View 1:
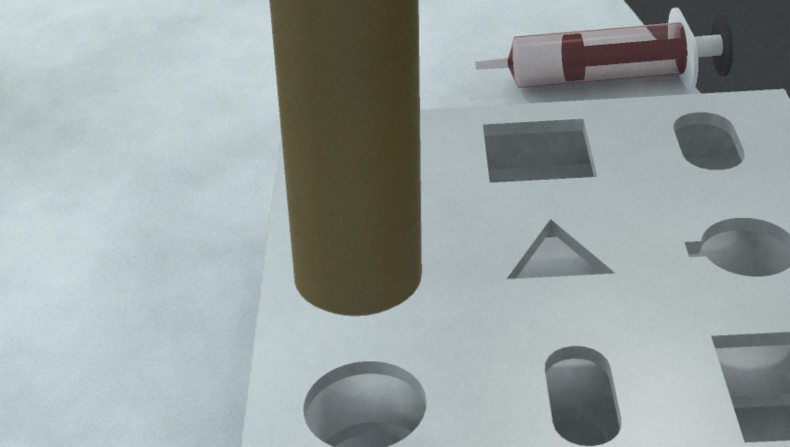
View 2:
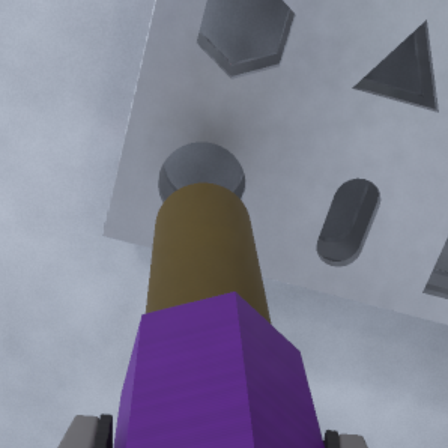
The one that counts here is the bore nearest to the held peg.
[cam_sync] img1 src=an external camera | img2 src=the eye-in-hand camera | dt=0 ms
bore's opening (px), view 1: (364, 404)
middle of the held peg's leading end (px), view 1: (358, 279)
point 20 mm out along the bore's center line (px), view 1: (357, 341)
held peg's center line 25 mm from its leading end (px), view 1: (353, 182)
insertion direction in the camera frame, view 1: [0.06, 0.79, 0.61]
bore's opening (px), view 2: (201, 184)
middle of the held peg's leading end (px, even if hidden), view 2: (202, 227)
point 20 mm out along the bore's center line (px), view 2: (199, 206)
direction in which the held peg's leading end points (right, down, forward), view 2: [0.00, -0.44, 0.90]
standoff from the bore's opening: 37.6 mm
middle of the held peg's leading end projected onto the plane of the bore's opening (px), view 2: (206, 184)
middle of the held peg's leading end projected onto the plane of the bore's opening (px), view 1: (371, 401)
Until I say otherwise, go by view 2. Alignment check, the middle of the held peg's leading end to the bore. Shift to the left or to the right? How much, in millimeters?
left, 1.6 mm
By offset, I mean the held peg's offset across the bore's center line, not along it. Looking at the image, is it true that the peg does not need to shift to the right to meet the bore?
Yes
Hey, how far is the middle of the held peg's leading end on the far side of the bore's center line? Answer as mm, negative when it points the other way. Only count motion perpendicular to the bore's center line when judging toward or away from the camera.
-0.5
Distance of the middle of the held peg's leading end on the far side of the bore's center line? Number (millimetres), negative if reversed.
-0.5
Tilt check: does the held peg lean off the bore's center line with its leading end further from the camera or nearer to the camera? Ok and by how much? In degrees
further, 2°
